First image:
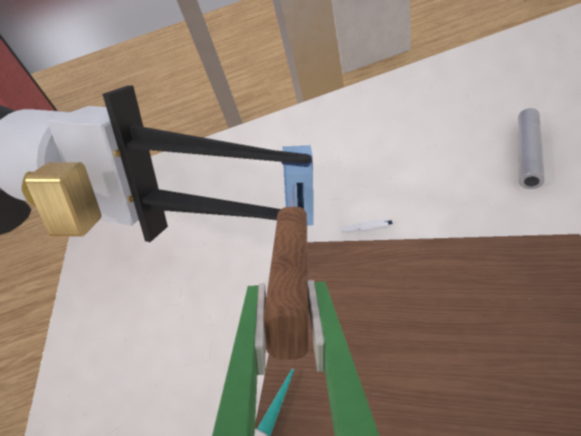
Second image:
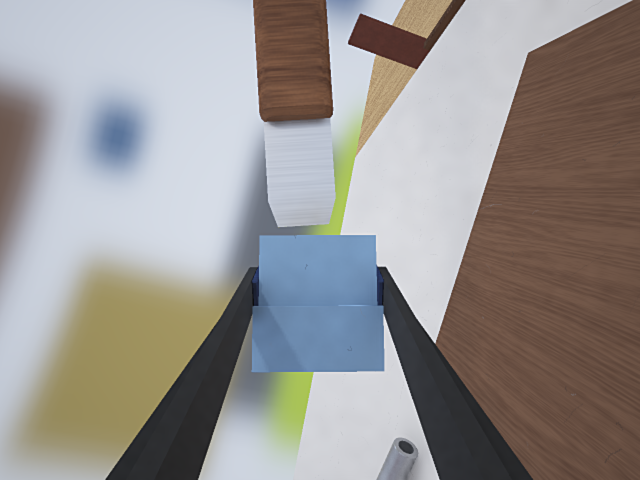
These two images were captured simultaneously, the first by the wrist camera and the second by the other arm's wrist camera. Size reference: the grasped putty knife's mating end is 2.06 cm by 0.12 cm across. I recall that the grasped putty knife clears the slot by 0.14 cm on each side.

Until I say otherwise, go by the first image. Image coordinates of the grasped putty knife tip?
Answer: (294, 197)
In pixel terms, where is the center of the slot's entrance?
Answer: (300, 200)
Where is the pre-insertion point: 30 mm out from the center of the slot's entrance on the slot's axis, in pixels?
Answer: (303, 229)
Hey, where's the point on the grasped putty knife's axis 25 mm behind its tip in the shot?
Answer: (293, 218)
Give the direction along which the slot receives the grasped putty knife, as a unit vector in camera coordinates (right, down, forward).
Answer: [-0.03, -0.52, 0.85]
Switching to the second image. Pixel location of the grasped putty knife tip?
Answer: (303, 225)
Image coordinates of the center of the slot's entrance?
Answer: (317, 238)
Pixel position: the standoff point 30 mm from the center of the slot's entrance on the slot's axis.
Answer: (317, 145)
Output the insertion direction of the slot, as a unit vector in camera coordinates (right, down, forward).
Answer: [0.00, 0.99, -0.11]
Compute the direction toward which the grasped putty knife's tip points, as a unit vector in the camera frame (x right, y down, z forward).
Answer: [0.06, 1.00, -0.05]
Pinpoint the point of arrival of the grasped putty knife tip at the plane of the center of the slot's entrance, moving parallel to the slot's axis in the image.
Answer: (303, 236)
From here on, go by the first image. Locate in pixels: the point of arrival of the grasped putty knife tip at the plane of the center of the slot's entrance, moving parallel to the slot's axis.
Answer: (294, 194)
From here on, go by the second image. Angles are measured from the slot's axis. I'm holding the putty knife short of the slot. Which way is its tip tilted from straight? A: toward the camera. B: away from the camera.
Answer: B
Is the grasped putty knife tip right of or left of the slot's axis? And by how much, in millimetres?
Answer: 4 mm left
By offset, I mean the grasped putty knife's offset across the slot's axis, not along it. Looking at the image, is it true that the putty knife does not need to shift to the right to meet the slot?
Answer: No
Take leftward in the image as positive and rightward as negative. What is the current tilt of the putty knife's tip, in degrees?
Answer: -3°
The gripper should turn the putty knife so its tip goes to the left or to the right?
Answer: So the tip goes to the left.
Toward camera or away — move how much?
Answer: 3 mm away from the camera.
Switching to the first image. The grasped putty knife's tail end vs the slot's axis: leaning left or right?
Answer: left
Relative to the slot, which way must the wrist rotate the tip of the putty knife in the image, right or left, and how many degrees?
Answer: Left, 3 degrees
